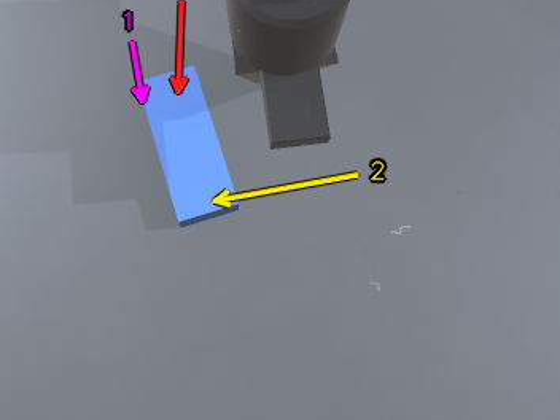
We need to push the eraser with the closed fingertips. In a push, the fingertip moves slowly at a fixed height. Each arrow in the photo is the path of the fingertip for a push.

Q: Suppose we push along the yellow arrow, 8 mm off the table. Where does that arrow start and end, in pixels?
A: From (356, 175) to (215, 200)

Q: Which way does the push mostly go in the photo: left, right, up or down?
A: left

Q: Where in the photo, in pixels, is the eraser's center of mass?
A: (187, 146)

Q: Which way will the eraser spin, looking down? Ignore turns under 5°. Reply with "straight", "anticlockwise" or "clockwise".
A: clockwise
